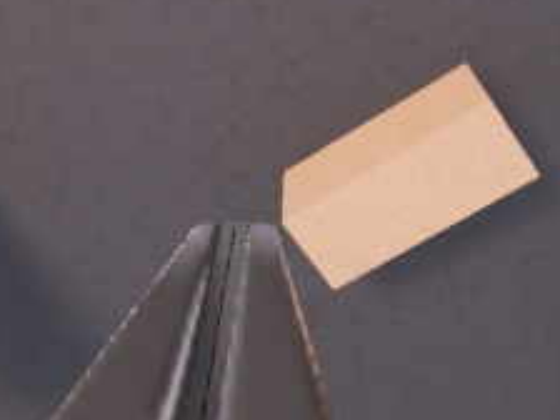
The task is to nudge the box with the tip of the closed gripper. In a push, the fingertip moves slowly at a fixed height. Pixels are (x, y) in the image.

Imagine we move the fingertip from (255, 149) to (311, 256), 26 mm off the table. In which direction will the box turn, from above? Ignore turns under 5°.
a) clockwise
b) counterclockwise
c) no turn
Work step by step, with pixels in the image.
In the image, it goes mostly down.
The center of mass is at (401, 173). Projected to the push's height, it's at (403, 180).
The push's line passes left of the center of mass.
Pushing down, left of the center of mass, turns it counterclockwise.
Answer: b
